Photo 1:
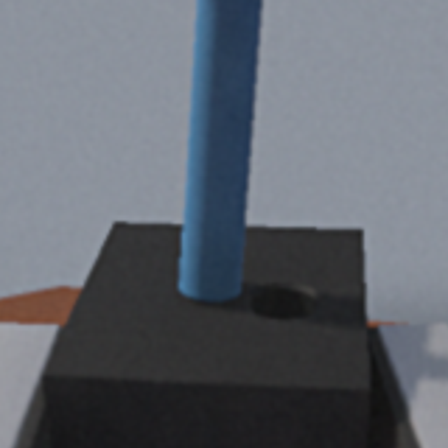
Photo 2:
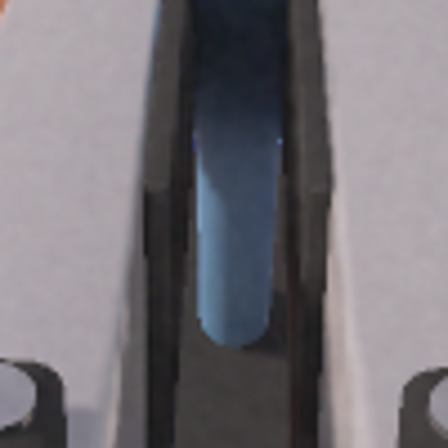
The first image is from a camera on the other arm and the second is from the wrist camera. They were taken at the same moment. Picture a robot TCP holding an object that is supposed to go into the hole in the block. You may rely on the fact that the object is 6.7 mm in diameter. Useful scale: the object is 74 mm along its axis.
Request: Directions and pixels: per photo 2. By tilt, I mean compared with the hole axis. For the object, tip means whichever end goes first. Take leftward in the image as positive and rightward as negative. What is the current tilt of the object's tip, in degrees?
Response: 4.5°

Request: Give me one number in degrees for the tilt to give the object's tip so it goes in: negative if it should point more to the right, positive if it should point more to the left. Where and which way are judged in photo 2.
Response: -4.5°

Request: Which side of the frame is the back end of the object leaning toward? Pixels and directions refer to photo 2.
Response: Right

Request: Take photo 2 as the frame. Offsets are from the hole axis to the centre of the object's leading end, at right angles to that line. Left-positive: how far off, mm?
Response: 8 mm

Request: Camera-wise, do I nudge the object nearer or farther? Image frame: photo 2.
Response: nearer

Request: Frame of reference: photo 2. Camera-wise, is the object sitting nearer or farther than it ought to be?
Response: farther

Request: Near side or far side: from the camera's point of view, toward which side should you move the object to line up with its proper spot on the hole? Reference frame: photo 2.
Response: Near side

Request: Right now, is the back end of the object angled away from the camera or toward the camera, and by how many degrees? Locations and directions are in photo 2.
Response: Away from the camera, 4.0 degrees

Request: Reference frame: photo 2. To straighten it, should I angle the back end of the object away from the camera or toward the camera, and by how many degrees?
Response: Toward the camera, 4.0 degrees

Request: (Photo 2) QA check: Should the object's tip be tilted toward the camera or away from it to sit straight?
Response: The tip should be tilted 4.0° away from the camera.
